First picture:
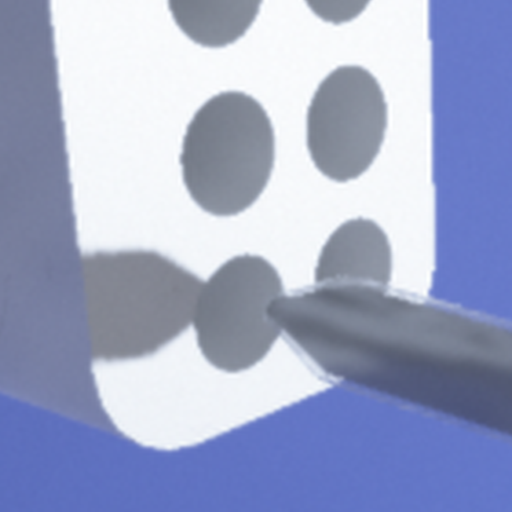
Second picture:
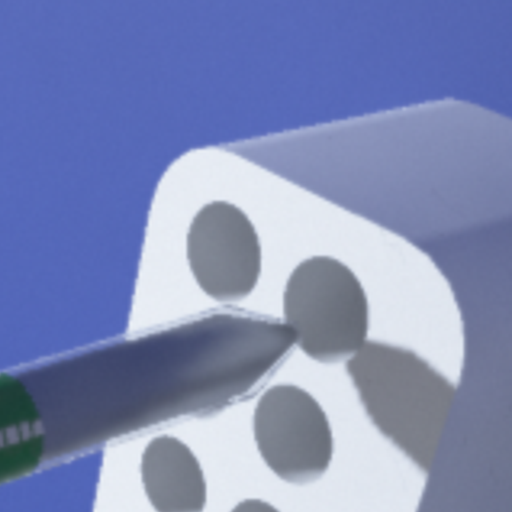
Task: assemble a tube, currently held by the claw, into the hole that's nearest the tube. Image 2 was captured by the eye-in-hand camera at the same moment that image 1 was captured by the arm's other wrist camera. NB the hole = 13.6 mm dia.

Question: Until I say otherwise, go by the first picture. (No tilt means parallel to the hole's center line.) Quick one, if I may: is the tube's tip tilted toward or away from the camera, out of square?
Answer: Away

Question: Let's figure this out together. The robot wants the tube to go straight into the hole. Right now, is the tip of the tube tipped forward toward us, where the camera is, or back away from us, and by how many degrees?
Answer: Back away from us, 1.6 degrees.

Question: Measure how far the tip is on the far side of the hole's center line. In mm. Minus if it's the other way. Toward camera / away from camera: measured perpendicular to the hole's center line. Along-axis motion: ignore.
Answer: -1.2

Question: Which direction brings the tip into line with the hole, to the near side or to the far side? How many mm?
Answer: 1.2 mm to the far side

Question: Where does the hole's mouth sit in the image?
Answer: (241, 313)

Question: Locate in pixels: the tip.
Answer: (271, 307)

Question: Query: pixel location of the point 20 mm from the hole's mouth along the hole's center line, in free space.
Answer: (378, 355)

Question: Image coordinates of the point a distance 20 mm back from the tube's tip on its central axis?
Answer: (407, 350)

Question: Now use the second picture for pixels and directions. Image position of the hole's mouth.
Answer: (324, 310)

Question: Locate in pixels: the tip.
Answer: (294, 333)

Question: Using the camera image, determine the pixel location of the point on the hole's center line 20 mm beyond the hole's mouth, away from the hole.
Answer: (204, 344)

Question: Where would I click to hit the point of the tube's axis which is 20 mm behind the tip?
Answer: (174, 372)

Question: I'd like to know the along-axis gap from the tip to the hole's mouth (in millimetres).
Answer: 5.0

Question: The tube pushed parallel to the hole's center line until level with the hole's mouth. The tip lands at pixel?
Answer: (323, 325)

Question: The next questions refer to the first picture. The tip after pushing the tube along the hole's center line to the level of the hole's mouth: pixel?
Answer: (238, 297)
